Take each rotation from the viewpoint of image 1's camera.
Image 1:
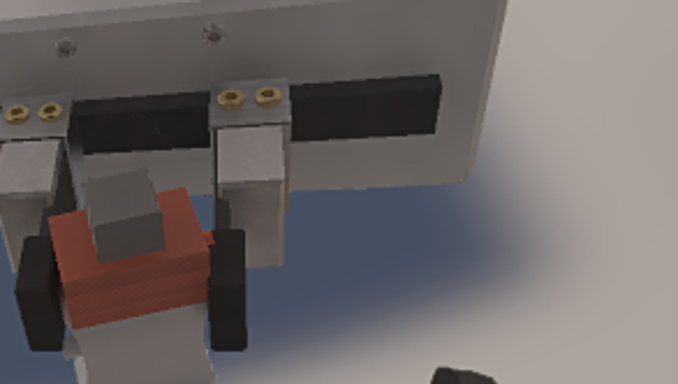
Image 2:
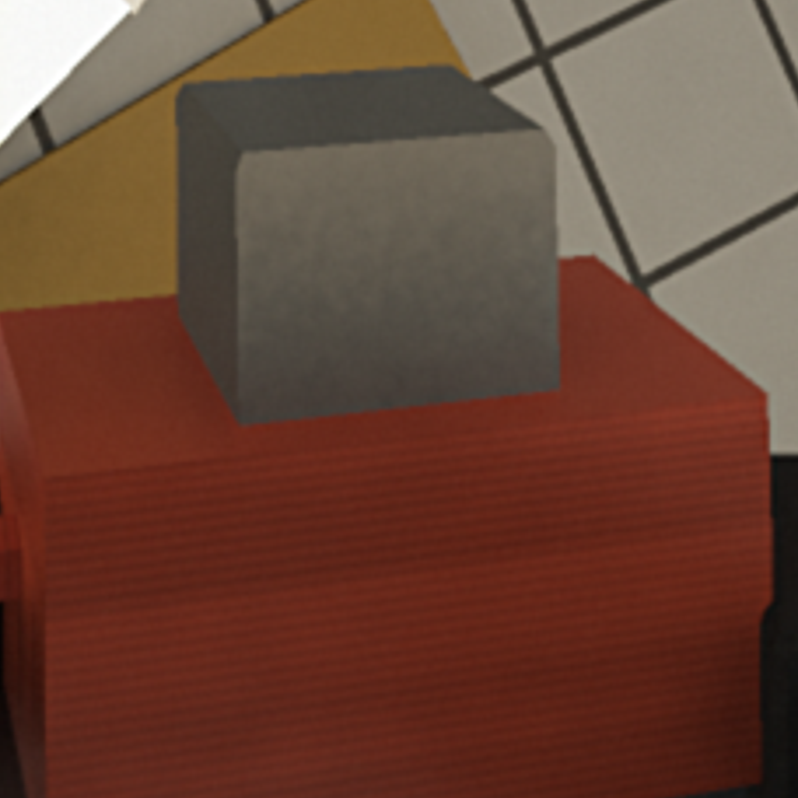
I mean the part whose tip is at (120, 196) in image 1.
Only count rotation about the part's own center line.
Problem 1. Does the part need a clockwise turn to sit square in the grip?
Yes
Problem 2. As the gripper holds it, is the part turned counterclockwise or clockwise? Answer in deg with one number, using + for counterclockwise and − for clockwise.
15
